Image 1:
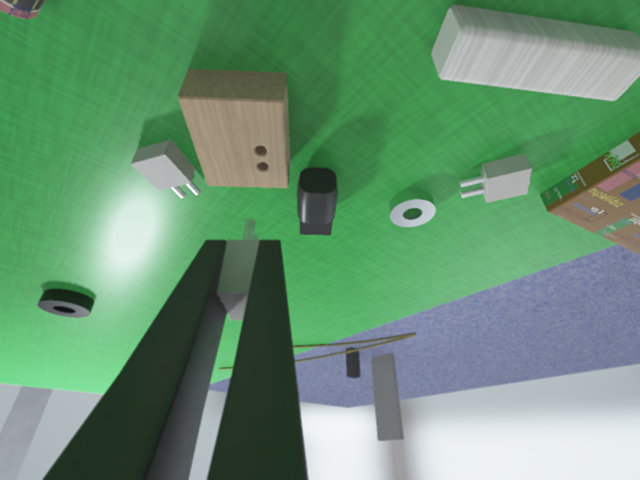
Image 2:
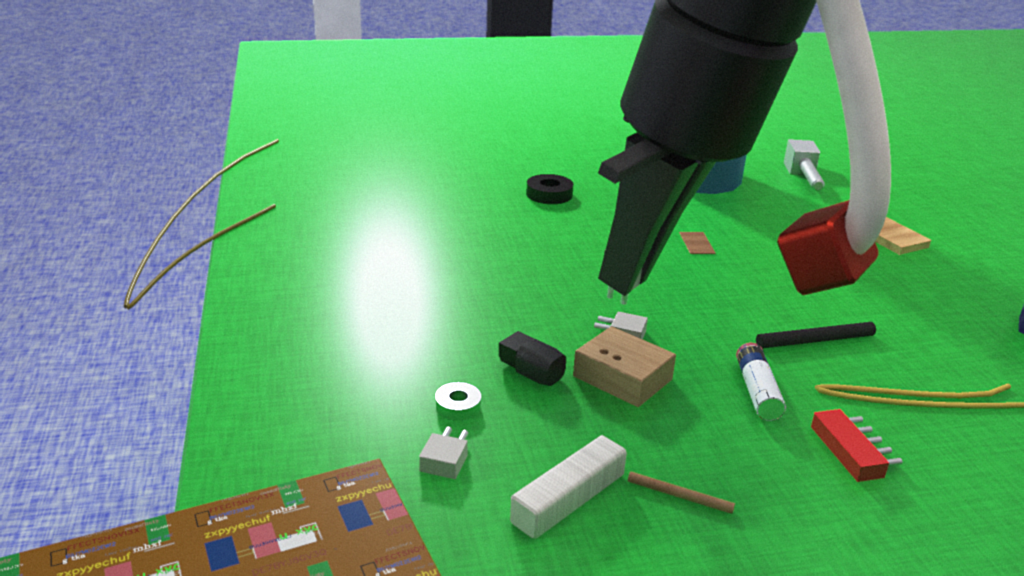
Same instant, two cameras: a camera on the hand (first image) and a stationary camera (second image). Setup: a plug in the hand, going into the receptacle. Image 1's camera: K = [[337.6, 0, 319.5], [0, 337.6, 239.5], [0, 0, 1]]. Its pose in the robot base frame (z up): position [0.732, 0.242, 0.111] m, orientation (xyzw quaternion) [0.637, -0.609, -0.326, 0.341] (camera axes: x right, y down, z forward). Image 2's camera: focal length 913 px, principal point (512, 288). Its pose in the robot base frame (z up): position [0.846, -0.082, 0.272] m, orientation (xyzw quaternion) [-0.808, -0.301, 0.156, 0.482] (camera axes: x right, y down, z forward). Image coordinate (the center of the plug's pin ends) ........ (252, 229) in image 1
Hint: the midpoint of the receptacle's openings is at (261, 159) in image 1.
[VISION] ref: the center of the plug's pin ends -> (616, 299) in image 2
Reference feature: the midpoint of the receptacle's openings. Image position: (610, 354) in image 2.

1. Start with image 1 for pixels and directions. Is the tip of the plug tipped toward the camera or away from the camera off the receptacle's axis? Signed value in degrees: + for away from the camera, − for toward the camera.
3
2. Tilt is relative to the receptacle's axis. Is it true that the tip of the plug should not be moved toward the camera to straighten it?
No
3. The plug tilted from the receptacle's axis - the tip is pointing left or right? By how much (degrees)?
1 deg right
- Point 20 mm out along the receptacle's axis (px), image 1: (256, 200)
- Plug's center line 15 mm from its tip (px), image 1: (246, 269)
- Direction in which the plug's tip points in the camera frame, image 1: [0.00, -0.80, 0.60]
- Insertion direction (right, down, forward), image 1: [0.00, -0.83, 0.55]
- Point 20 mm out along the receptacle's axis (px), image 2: (614, 321)
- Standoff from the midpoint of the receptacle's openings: 32 mm
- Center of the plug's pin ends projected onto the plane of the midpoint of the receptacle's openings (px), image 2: (610, 354)
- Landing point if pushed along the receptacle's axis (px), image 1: (262, 159)
